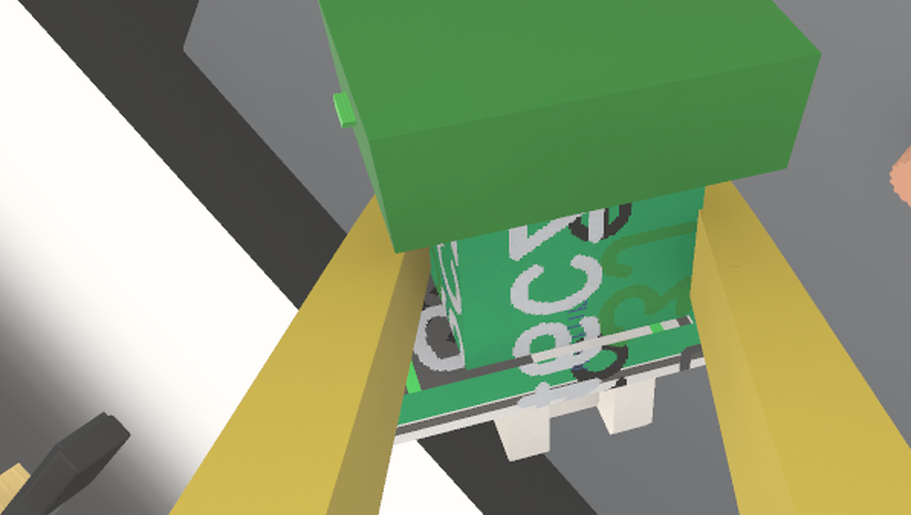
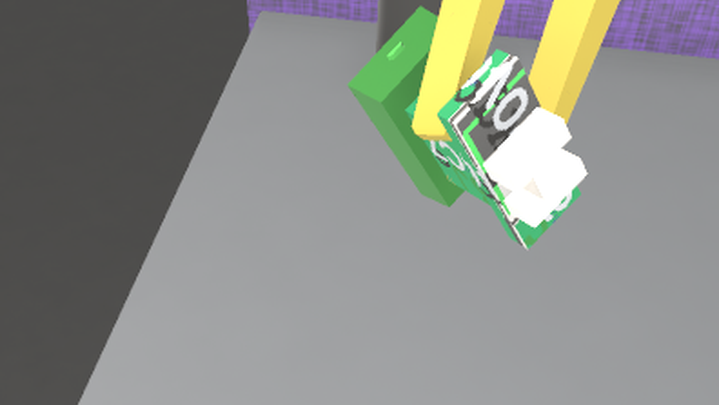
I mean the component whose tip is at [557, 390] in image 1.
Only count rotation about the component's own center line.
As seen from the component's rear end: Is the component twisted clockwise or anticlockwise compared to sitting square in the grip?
anticlockwise
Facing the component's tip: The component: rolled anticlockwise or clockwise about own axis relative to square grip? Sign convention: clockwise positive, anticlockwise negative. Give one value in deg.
18
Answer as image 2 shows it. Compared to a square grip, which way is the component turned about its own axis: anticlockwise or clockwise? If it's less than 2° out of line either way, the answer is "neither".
clockwise
